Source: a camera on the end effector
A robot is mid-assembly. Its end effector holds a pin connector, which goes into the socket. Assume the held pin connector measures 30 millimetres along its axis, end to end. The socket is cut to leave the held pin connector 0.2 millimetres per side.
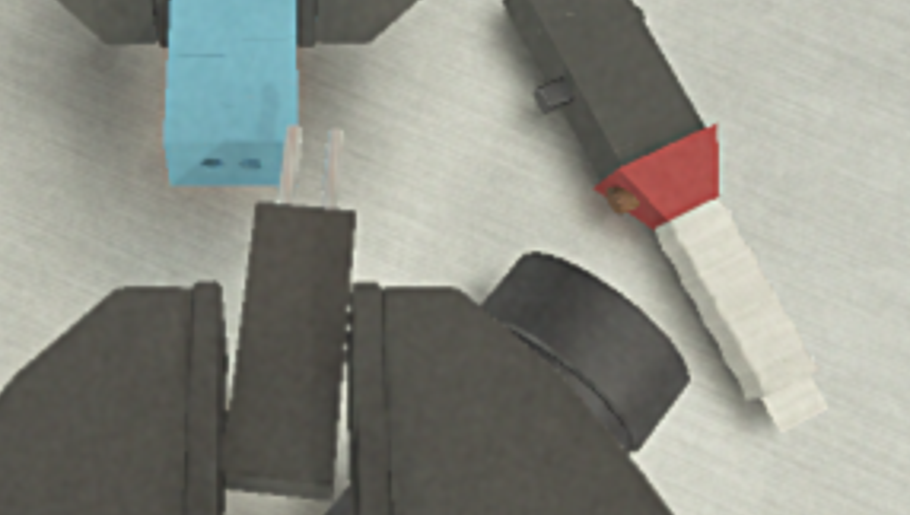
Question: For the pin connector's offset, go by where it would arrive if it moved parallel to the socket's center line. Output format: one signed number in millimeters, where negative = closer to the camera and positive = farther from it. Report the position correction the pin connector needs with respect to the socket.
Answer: 8.6
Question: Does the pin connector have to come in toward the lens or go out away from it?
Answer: out
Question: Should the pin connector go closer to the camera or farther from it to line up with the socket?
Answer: Farther
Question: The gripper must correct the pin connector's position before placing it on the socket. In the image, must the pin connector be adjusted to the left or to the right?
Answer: To the left
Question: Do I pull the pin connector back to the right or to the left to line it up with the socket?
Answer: left
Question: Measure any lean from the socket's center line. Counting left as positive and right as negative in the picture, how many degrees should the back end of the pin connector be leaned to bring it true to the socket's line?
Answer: -6°
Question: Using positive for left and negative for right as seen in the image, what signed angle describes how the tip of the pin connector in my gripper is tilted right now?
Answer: -6°
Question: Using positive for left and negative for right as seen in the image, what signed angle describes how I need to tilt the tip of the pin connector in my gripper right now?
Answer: 6°
